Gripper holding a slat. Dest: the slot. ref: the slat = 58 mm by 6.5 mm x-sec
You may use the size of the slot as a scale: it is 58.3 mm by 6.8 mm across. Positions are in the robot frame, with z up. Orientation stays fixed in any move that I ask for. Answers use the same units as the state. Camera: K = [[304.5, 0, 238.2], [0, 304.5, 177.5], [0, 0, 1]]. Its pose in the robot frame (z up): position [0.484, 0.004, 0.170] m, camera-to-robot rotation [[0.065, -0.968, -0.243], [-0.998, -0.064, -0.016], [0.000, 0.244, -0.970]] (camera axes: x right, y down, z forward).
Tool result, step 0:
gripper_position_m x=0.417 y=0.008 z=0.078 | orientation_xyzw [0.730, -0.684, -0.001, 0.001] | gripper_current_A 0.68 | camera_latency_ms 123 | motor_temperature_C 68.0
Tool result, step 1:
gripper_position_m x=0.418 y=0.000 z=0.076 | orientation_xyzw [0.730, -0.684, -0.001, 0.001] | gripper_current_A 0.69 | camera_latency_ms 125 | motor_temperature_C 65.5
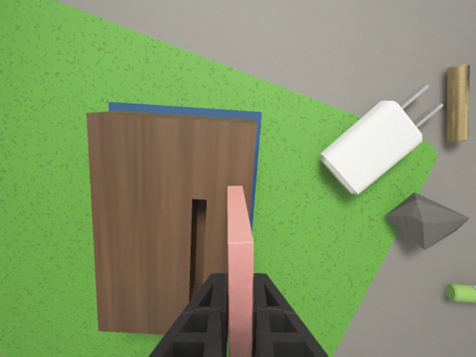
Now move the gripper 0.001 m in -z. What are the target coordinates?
x=0.418 y=0.000 z=0.075
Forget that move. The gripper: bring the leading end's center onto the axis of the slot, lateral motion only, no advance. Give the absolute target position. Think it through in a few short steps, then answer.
Now at x=0.418 y=0.000 z=0.076
Move by x=-0.009 y=0.018 z=0.000
x: 0.418 - 0.009 = 0.409
y: 0.000 + 0.018 = 0.018
z: 0.076 + 0.000 = 0.076
So: x=0.409 y=0.018 z=0.076
